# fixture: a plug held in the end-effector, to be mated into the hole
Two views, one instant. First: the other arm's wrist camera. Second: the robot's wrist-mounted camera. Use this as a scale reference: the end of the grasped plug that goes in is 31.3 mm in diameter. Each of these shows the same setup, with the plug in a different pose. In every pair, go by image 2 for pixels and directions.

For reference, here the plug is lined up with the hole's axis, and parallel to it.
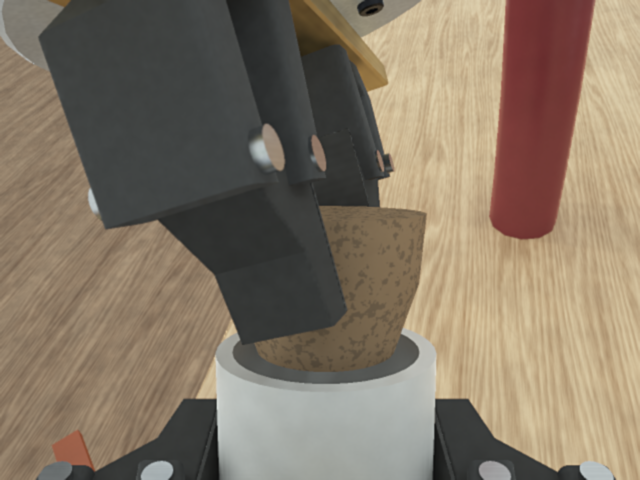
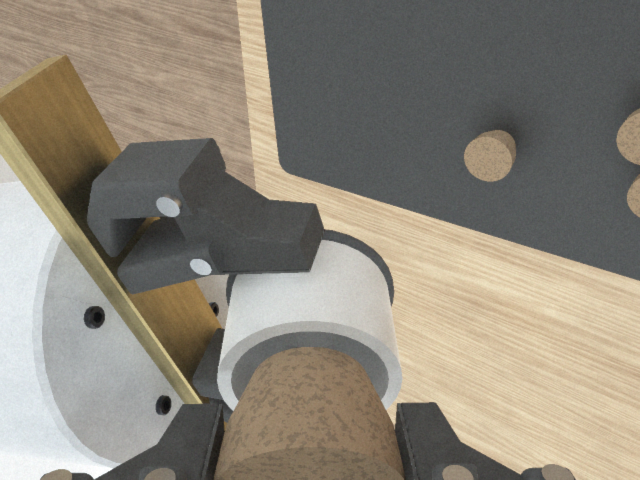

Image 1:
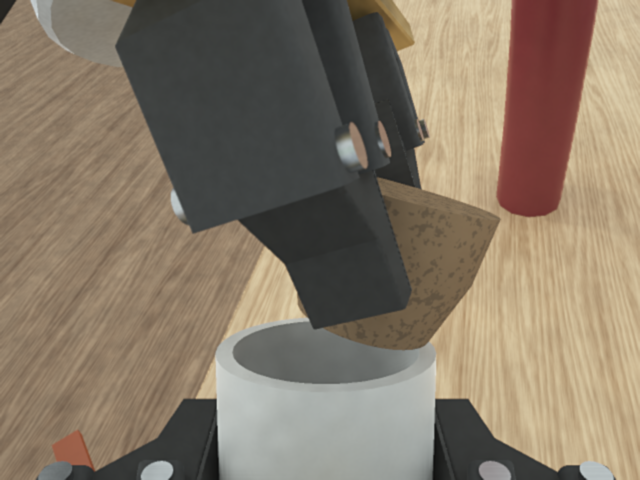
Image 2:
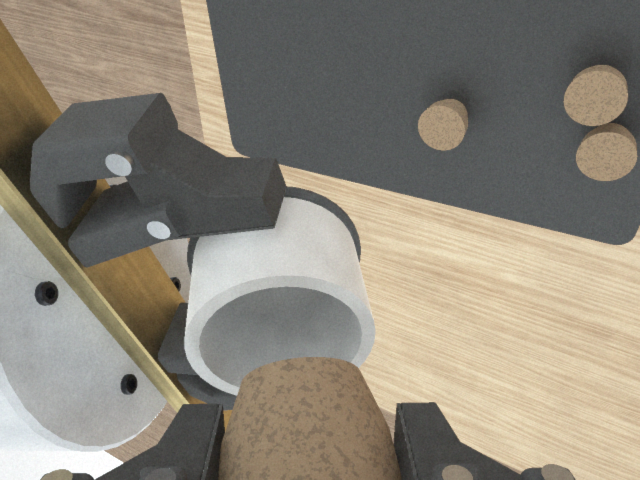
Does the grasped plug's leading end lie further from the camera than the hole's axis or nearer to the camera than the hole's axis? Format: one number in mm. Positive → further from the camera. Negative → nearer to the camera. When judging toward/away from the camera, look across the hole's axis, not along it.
5.9
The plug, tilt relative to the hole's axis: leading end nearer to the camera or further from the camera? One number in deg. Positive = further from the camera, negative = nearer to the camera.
-15
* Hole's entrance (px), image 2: [282, 344]
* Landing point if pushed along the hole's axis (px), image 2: [299, 361]
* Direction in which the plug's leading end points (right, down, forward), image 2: [-0.10, -0.82, 0.56]

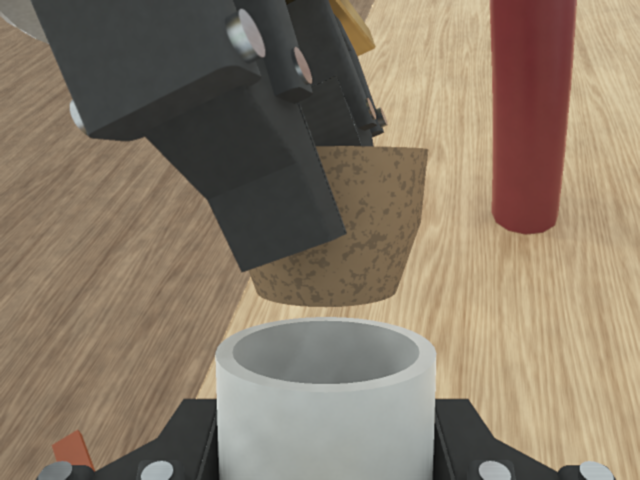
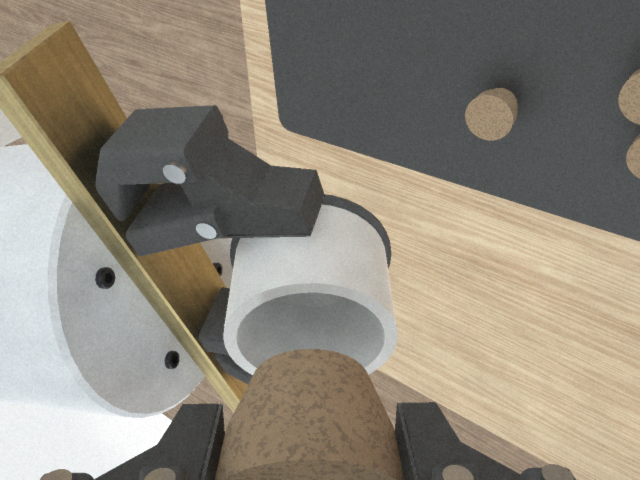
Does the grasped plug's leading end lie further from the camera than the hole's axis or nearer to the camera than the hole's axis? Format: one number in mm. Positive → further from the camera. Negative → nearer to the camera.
0.1
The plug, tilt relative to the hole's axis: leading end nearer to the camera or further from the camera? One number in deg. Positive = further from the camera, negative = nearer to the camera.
0
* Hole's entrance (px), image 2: [310, 341]
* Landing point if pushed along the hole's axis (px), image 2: [310, 341]
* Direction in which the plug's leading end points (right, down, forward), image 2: [-0.01, -0.68, 0.73]

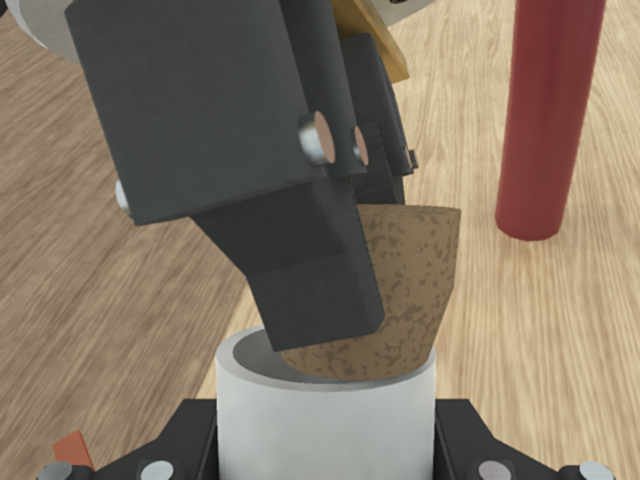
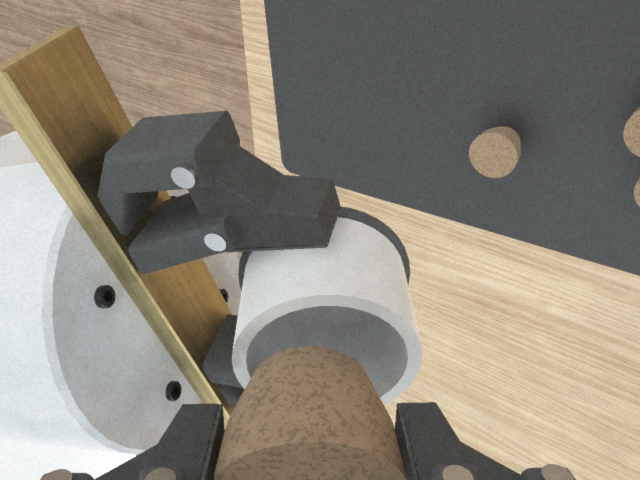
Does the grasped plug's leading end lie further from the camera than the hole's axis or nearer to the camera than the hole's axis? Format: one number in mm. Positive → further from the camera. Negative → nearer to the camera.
5.8
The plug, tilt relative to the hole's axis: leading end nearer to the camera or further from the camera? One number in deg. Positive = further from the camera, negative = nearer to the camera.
1
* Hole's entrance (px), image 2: [327, 363]
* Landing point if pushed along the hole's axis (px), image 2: [309, 382]
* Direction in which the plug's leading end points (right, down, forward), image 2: [-0.03, -0.60, 0.80]

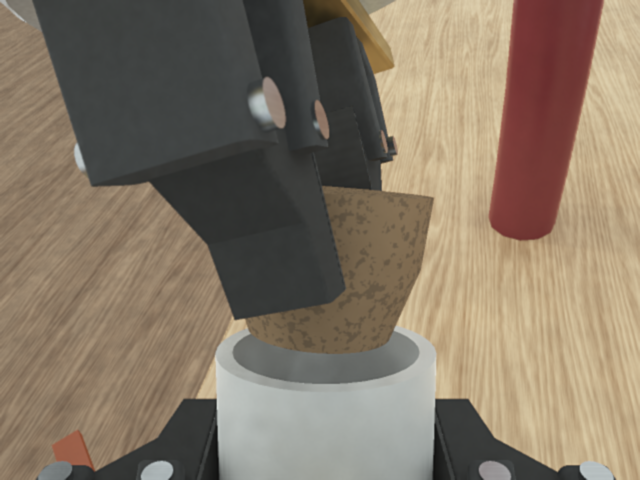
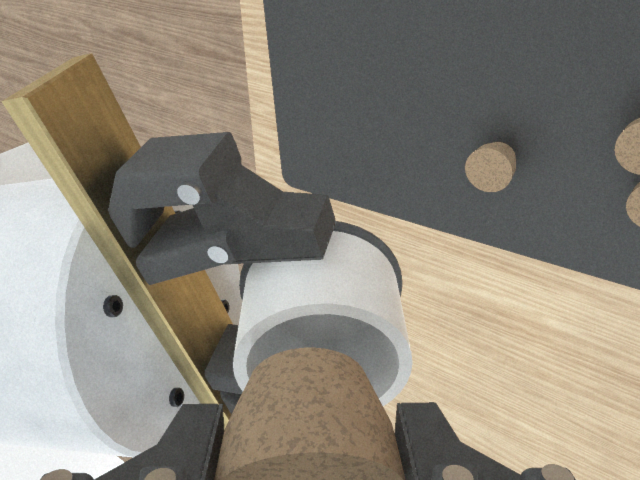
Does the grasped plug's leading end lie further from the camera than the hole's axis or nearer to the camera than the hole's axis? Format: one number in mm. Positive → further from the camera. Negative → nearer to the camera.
-0.3
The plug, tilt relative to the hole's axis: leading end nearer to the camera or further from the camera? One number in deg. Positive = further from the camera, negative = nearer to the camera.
-4
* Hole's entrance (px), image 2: [323, 369]
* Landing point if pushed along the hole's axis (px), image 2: [308, 368]
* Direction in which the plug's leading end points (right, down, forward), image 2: [-0.04, -0.65, 0.76]
